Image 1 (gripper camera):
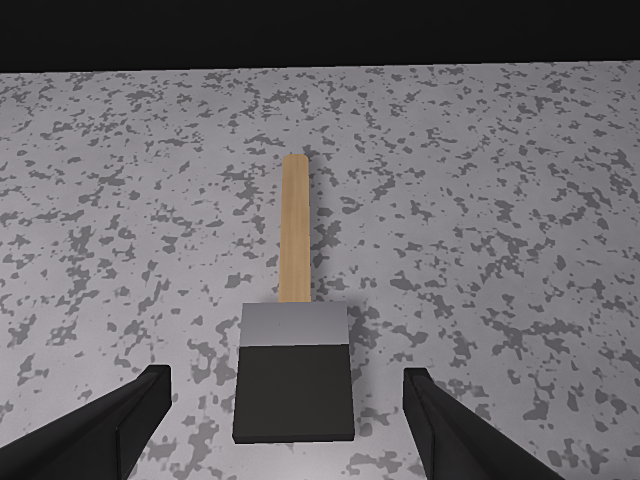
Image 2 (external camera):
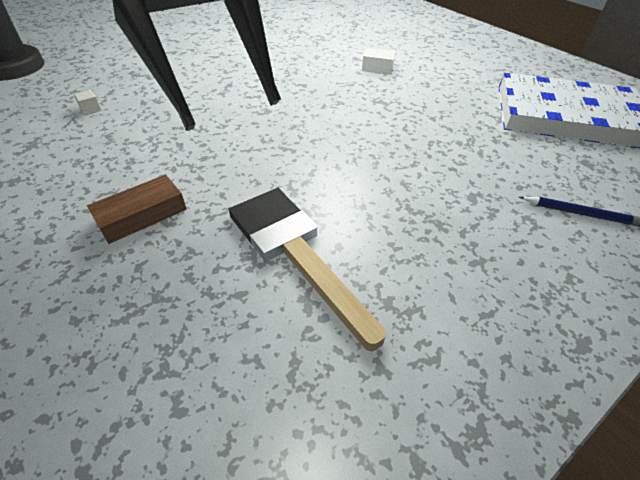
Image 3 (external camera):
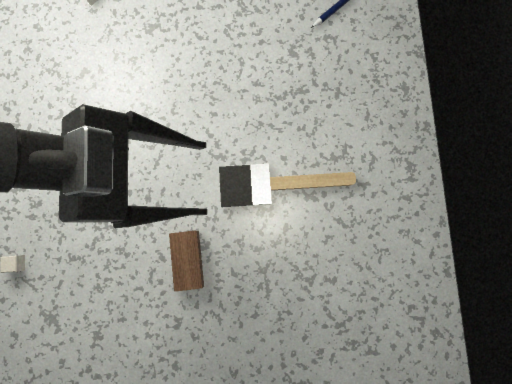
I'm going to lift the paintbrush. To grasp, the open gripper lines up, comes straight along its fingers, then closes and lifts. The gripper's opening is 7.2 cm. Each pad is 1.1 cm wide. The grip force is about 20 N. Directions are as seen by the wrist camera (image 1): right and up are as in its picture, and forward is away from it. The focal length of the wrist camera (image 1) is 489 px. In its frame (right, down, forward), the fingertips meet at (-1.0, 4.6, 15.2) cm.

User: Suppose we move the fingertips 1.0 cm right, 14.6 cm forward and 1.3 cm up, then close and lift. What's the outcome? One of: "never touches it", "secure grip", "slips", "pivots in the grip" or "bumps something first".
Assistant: bumps something first
